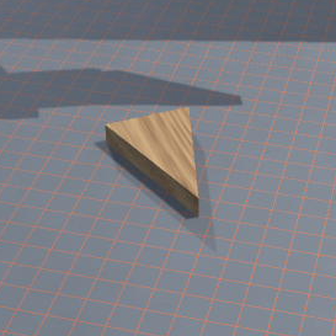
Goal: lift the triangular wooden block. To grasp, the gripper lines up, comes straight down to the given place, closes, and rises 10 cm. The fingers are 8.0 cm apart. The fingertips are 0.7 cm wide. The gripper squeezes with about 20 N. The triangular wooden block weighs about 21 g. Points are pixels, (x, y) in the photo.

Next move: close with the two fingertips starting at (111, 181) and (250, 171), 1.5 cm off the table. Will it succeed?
No.
